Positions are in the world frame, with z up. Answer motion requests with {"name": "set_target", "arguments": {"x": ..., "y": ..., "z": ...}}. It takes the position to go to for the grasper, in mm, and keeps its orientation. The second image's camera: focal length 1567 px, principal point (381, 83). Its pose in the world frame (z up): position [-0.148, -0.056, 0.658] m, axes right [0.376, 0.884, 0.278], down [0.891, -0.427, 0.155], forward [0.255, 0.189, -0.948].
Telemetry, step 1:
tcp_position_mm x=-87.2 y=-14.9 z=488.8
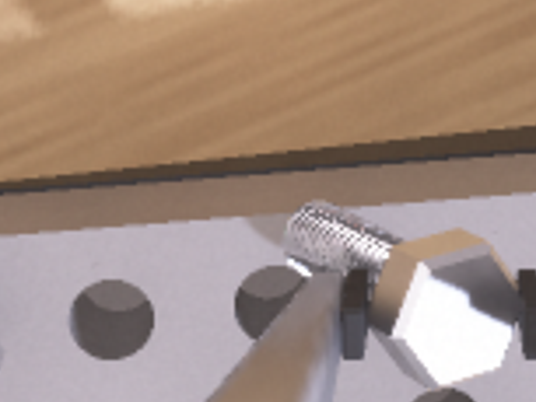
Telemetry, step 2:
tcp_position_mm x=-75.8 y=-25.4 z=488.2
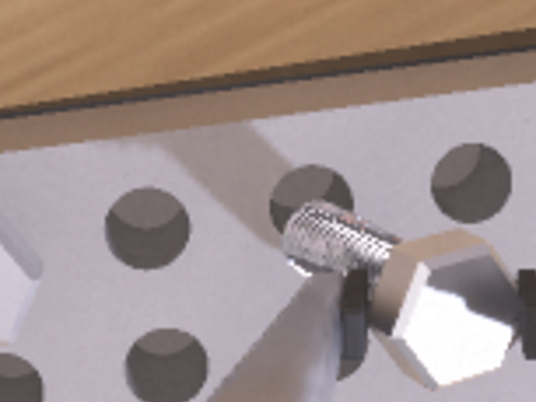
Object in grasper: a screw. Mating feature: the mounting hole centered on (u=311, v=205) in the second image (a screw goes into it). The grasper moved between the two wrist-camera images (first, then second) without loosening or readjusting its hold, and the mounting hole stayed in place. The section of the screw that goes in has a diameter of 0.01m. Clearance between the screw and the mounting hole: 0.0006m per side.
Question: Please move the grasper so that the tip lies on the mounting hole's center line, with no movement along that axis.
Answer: {"name": "set_target", "arguments": {"x": -78.9, "y": -24.1, "z": 488.2}}
